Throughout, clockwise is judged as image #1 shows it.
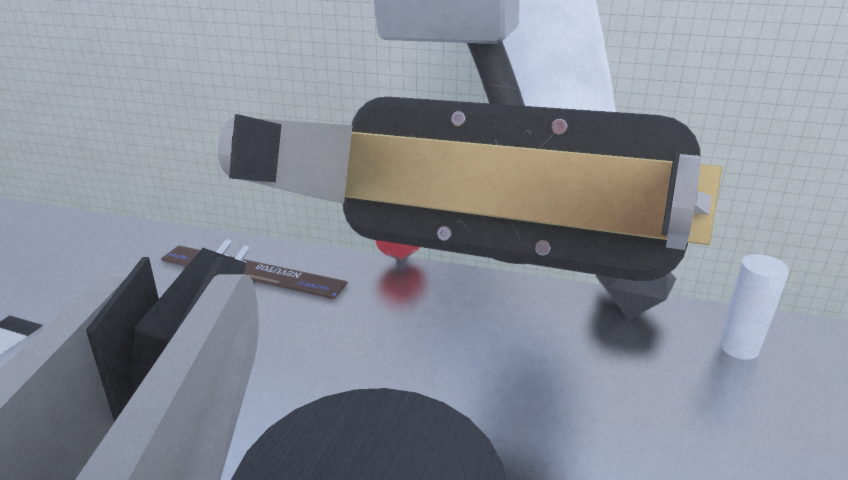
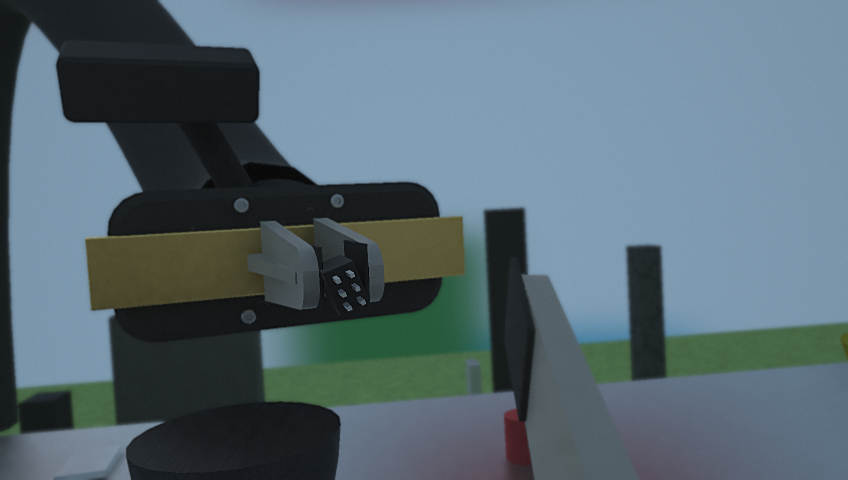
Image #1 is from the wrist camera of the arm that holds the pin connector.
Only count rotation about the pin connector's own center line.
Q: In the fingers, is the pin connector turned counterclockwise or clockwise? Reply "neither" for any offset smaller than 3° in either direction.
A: Clockwise
